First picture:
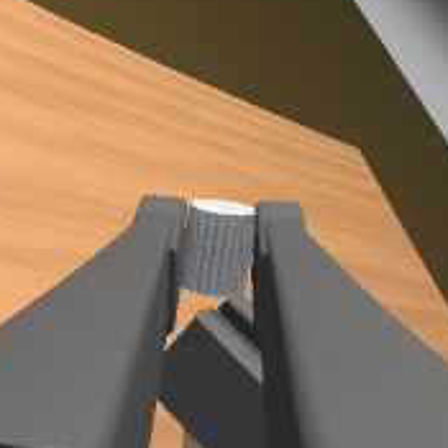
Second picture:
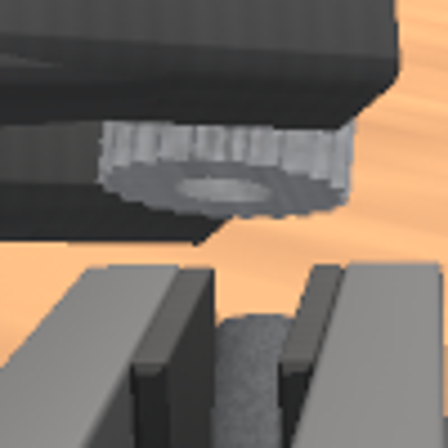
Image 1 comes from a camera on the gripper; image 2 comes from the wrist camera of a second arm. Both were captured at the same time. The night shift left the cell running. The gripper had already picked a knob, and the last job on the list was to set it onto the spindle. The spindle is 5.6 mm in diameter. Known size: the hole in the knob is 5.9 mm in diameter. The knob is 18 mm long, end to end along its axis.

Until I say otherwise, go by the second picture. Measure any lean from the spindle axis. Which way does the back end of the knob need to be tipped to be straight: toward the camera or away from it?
The back end needs to be tipped away from the camera.
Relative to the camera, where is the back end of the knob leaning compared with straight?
Toward the camera
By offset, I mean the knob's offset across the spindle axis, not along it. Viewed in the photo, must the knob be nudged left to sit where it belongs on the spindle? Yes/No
No
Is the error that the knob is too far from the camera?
No
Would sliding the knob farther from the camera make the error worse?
No
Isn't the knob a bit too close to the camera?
Yes
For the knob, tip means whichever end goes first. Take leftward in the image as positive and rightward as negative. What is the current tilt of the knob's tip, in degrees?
2°
